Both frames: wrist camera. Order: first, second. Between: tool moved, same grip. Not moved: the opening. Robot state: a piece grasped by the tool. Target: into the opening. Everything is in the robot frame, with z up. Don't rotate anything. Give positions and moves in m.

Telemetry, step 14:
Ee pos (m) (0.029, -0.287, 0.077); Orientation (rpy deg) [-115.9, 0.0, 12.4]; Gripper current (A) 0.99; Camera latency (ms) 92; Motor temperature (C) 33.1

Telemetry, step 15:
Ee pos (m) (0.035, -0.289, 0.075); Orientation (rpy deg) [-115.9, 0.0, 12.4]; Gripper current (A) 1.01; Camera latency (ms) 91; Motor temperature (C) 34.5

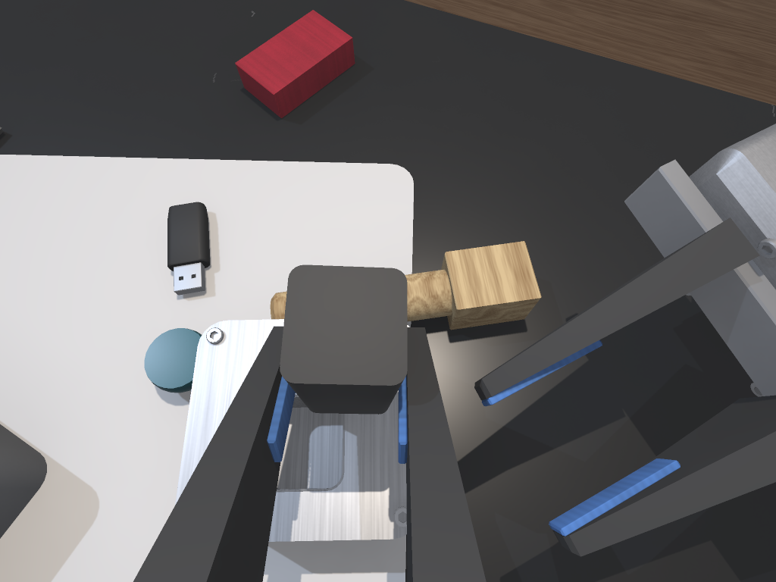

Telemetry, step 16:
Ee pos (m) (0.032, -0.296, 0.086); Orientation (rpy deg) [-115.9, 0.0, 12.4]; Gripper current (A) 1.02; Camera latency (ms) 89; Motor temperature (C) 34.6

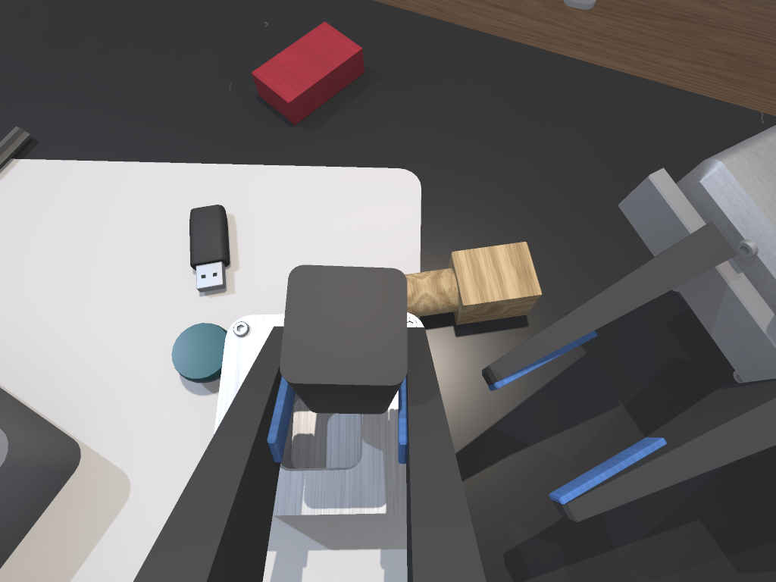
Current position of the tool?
(0.032, -0.296, 0.086)
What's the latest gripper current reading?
1.02 A
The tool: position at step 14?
(0.029, -0.287, 0.077)
